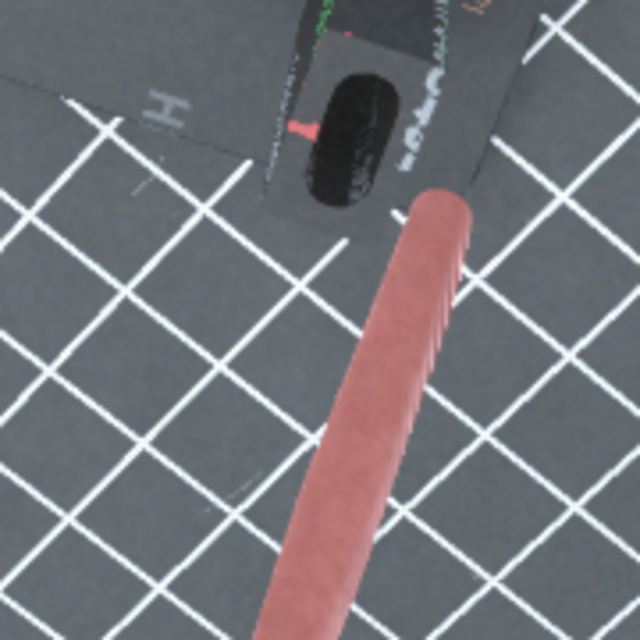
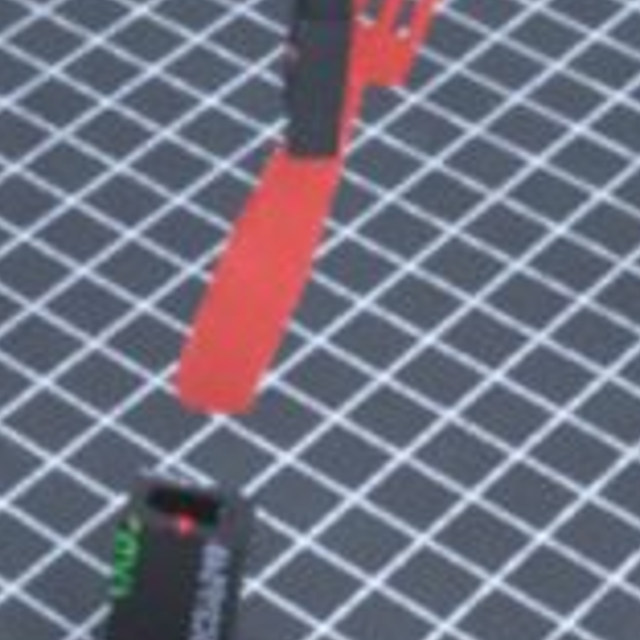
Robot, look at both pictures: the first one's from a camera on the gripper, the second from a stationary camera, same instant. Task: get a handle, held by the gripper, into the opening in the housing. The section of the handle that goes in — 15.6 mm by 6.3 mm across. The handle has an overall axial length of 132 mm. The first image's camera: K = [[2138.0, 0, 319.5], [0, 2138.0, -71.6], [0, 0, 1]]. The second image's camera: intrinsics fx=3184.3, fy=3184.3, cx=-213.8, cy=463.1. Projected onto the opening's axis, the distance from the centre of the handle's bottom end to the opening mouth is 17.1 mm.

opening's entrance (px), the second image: (189,506)

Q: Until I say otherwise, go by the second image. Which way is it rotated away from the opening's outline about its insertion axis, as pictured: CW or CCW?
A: CCW
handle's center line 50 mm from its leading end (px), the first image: (319,566)
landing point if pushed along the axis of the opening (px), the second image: (197,469)

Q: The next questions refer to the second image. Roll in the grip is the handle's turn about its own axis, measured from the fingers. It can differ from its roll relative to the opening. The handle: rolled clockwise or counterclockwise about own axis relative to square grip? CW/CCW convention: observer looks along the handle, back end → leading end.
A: clockwise
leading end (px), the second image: (206,404)

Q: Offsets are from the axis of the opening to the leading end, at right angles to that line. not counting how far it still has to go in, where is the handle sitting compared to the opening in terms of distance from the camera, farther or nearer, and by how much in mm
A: farther, 10.4 mm
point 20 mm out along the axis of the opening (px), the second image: (200,429)
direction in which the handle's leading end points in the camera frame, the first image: [0.25, -0.43, 0.87]
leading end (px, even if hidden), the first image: (441,231)
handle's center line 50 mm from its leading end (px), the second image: (275,238)
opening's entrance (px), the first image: (351,140)

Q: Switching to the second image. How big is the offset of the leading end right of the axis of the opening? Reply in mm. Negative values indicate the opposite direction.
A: 0.5

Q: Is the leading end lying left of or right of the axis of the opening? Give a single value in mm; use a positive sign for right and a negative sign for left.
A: 0.5
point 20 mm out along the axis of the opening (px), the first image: (340,222)
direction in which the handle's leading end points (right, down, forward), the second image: [-0.14, 0.57, 0.81]

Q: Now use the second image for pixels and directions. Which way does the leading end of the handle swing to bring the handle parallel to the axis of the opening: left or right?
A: right

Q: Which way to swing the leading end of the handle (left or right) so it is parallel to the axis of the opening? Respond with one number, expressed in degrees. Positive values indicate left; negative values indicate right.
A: -9.0

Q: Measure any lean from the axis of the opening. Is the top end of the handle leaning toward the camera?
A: Yes

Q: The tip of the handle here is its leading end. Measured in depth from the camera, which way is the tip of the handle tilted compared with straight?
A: Away from the camera
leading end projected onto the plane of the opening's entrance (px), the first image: (443,160)

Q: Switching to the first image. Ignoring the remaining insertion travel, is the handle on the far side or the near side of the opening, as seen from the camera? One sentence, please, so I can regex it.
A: It is on the far side.

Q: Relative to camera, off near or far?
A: Far
